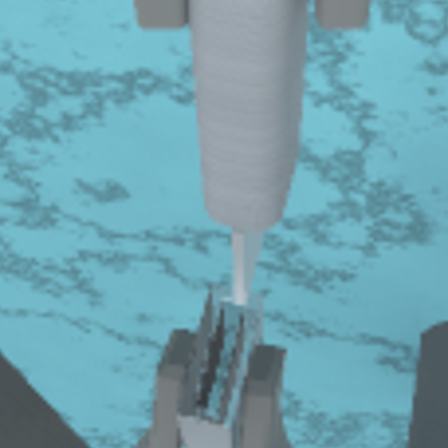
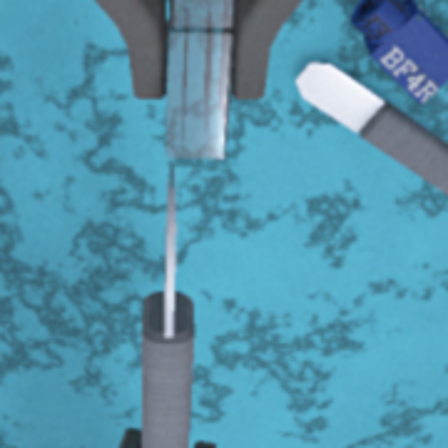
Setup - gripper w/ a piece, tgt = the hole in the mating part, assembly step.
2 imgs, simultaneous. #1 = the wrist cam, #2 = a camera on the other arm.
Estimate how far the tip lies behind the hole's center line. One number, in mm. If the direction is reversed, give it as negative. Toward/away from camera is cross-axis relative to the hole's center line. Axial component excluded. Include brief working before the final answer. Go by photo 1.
Photo 1: tip at [252, 269], hole at [220, 353]
Photo 2: tip at [172, 175], hole at [194, 123]
Let g be the gap along the axis, d the offset away from photo 1's camera, and s the offset to the right in photo 1
s ≈ 7.1 mm
In photo 1 it looks 16.2 mm out along the axis: 0.31 g + 0.95 d - 0.04 s = 16.2
In photo 2 it looks 12.3 mm out along the axis: 0.89 g - 0.44 d - 0.1 s = 12.3
Solving: g = 20.0 mm, d = 10.8 mm
=> 10.8
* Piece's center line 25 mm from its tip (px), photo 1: [252, 217]
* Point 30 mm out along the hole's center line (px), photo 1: [217, 303]
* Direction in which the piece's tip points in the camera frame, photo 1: [0.03, 0.51, 0.86]
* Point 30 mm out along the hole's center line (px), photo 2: [188, 241]
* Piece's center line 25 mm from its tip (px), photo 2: [169, 261]
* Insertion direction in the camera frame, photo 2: [0.04, -0.89, -0.45]
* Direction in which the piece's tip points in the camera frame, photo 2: [0.04, -0.89, -0.45]
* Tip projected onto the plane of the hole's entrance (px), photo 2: [174, 98]
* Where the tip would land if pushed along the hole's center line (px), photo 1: [252, 304]
